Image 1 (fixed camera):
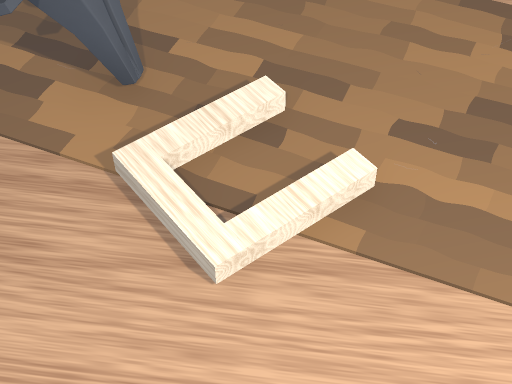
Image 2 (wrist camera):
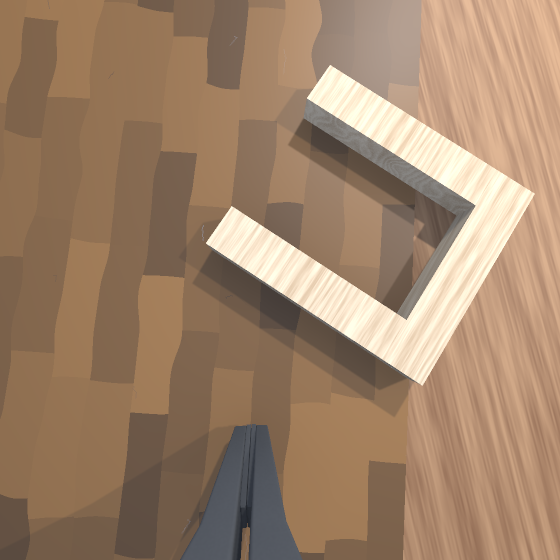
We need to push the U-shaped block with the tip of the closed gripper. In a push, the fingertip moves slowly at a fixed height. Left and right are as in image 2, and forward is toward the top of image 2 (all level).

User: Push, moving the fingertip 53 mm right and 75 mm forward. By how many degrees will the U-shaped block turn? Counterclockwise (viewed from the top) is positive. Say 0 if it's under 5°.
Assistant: 0

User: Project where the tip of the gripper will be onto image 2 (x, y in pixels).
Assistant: (374, 252)

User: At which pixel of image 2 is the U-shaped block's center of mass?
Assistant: (386, 234)
